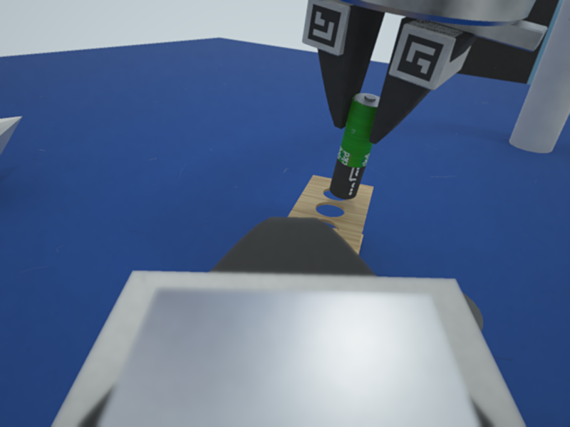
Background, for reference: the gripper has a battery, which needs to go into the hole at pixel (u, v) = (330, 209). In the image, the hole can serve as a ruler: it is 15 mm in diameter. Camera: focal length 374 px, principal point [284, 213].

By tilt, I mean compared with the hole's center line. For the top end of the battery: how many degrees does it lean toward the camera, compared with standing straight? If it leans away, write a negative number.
+9.5°

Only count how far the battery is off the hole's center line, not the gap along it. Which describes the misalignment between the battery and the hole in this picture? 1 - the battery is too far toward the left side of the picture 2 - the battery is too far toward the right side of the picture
2

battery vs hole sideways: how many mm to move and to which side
5 mm, left

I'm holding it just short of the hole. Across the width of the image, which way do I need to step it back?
To the left.

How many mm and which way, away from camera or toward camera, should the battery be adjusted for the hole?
10 mm toward the camera.

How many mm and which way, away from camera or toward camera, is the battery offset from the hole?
10 mm away from the camera.

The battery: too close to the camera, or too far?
Too far

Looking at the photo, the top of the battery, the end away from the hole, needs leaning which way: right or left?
left
